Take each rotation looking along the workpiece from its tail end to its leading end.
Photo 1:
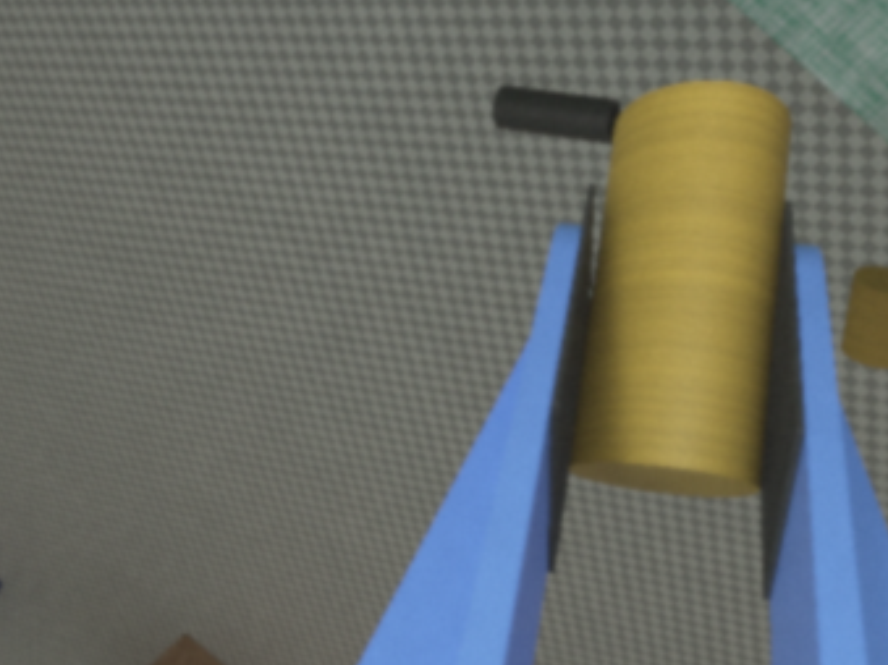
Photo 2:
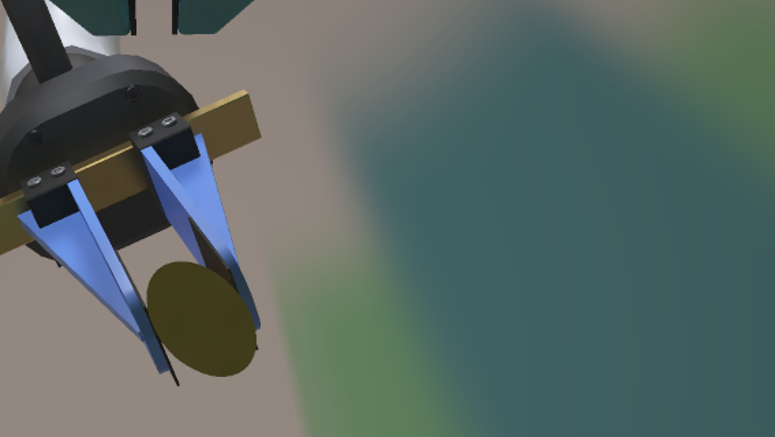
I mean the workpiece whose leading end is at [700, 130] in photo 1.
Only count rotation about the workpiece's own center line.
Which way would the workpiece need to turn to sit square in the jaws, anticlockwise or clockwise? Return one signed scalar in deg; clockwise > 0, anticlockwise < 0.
-16.7
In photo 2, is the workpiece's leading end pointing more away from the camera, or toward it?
Toward
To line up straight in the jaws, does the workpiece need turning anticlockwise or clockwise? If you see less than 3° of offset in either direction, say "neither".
Anticlockwise
